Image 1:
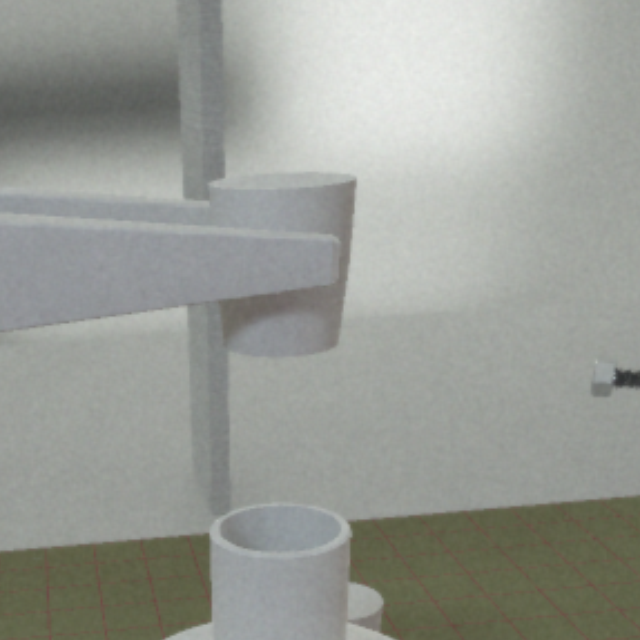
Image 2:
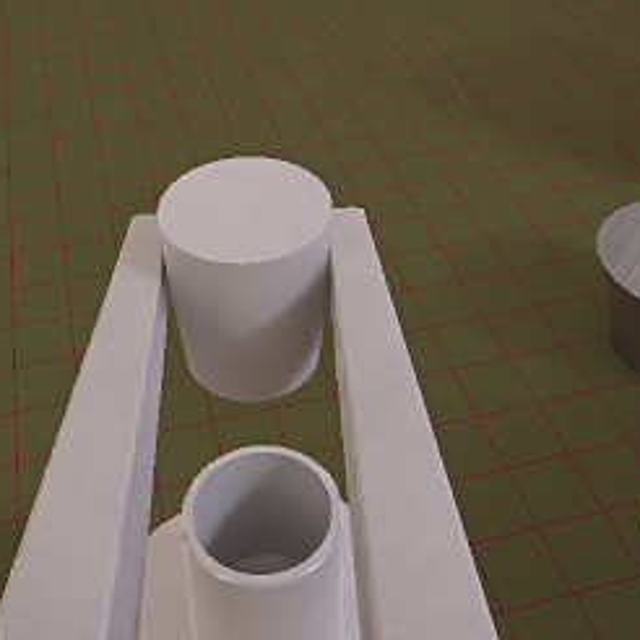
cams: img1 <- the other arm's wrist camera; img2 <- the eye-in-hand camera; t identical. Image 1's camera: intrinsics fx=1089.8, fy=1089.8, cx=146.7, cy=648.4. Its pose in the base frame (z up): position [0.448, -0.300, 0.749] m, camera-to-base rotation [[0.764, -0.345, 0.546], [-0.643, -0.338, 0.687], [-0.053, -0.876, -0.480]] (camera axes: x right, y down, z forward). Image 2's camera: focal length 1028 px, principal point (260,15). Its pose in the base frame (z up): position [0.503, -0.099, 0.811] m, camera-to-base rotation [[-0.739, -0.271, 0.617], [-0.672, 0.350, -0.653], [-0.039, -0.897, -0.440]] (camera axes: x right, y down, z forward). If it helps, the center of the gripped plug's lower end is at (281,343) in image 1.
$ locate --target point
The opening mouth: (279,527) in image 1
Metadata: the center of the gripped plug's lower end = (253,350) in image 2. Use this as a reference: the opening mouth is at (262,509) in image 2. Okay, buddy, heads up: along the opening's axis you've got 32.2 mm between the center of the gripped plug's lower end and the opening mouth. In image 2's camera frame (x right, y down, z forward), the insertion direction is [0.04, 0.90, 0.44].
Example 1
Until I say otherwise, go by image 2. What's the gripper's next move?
It's lined up and straight, so guide it straight in.
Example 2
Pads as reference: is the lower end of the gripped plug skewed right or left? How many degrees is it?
0.0°
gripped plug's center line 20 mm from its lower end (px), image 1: (281,211)
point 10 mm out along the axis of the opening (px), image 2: (259,463)
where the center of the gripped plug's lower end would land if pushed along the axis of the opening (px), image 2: (262,509)
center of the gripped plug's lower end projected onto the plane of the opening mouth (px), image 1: (279,527)
